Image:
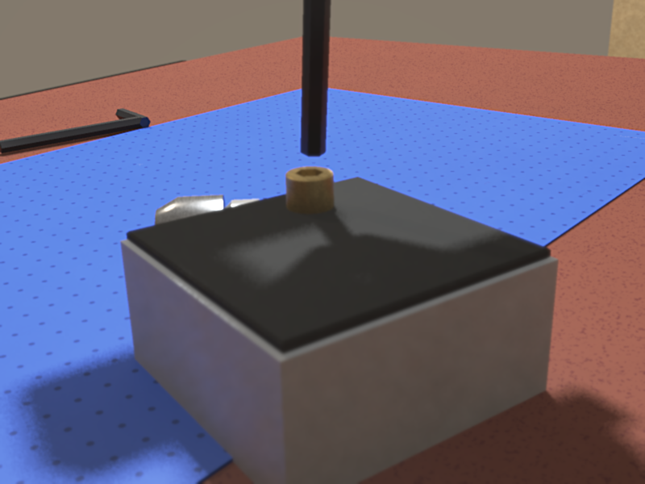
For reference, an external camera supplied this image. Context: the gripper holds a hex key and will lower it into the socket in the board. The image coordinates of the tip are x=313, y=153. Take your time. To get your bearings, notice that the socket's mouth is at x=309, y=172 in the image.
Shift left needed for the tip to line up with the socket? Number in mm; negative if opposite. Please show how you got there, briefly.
Tip at x=313, y=153, socket at x=309, y=172
Gap along the axis ≈ 3.5 mm
Pushed straight in, it lands at x=313, y=167
Its miss has a component of 4.2 px right
Scale that way ≈ 3.94 px/mm
Offset = 4.2 / 3.94 = 1.1 mm
Answer: +1.1

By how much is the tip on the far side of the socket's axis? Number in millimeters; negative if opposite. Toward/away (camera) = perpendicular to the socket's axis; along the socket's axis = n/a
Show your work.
Tip at x=313, y=153, socket at x=309, y=172
Gap along the axis ≈ 3.5 mm
Pushed straight in, it lands at x=313, y=167
Its miss has a component of 5.4 px to the far side
Scale that way ≈ 1.14 px/mm
Offset = 5.4 / 1.14 = 4.7 mm
Answer: +4.7

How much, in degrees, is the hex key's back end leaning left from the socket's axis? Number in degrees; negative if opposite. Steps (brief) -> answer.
Tip at x=313, y=153
30 mm back along its center line: x=316, y=33
If it were straight, that would be at x=309, y=33
The difference has a component of 6.5 px right
At about 4.16 px/mm, that's 6.5 / 4.16 = 1.6 mm
Its back end leans asin(1.6 / 30) = 3° that way, so its tip points left
Answer: -3
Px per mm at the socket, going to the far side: 1.2
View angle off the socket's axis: 73 deg
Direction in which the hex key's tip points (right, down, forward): [-0.03, 0.91, 0.41]
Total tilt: 4 deg
